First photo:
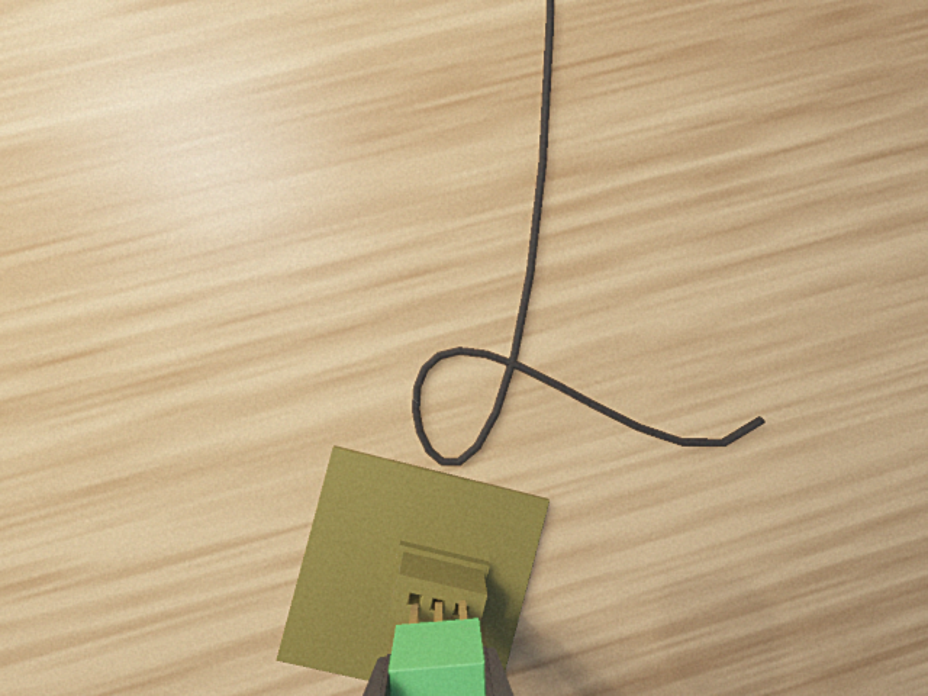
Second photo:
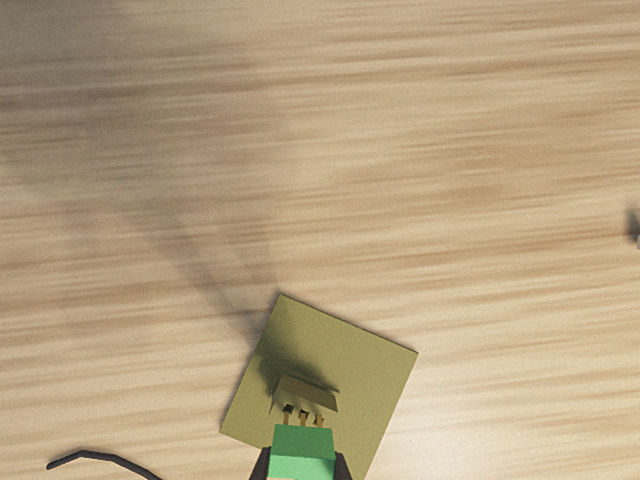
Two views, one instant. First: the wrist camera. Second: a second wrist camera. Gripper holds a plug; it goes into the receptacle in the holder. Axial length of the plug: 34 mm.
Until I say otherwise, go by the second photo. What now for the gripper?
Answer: Turn the plug 17.5° clockwise, as seen from its back end. Then push it straight in.
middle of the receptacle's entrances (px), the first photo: (437,606)
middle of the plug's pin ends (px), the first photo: (438,605)
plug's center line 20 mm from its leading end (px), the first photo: (438,647)
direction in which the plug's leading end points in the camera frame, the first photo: [-0.05, -0.01, 1.00]
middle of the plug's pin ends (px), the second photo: (302,415)
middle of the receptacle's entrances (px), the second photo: (303,415)
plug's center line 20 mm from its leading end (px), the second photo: (302,443)
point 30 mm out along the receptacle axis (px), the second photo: (302,460)
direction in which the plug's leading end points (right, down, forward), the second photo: [-0.05, 0.00, 1.00]
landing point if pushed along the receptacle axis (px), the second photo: (302,415)
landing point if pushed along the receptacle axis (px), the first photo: (438,605)
